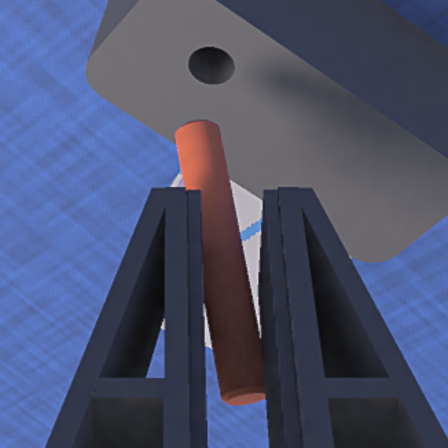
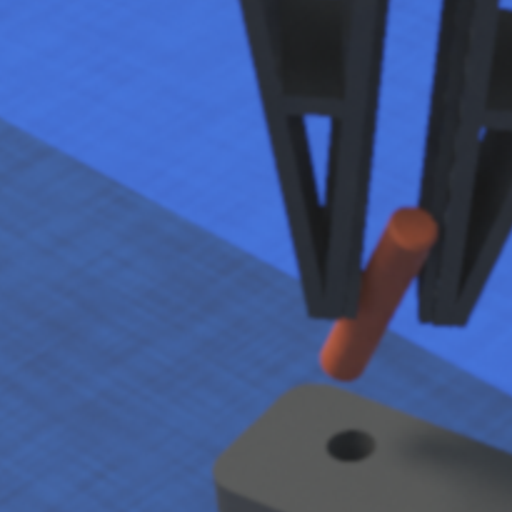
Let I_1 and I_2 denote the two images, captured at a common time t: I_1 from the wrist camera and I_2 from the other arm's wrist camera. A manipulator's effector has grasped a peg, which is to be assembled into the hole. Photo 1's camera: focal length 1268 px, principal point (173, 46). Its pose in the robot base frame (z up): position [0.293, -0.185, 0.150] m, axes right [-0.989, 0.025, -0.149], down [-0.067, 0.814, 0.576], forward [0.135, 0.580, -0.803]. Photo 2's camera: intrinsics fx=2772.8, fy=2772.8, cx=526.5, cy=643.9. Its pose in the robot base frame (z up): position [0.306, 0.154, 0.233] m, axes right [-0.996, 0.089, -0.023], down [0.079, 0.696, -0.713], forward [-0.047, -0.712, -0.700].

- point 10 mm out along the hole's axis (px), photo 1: (200, 116)
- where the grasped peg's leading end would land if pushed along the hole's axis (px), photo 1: (209, 65)
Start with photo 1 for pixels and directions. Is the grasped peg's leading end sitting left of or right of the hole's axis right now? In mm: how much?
left, 0.2 mm
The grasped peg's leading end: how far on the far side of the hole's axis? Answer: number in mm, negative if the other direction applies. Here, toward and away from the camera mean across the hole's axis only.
0.0
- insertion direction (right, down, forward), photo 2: [0.02, 0.71, 0.70]
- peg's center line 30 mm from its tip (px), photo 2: (410, 233)
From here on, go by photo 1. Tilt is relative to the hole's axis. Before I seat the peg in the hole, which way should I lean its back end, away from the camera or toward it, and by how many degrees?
Toward the camera, by 22 degrees.
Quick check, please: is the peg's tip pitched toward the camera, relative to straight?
Yes
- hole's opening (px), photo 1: (211, 65)
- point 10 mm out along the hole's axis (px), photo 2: (345, 378)
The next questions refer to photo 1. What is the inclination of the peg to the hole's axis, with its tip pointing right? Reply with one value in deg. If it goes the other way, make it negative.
-20
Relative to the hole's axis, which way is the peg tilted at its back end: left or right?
right
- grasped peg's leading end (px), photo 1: (196, 128)
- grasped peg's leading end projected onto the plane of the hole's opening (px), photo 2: (349, 446)
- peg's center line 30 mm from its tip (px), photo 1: (243, 383)
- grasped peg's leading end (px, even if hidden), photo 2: (342, 363)
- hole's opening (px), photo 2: (351, 445)
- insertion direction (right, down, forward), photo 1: [0.15, -0.58, 0.80]
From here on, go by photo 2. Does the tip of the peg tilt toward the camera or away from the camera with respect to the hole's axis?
away
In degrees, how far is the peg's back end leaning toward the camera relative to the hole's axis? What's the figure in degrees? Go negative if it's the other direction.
25
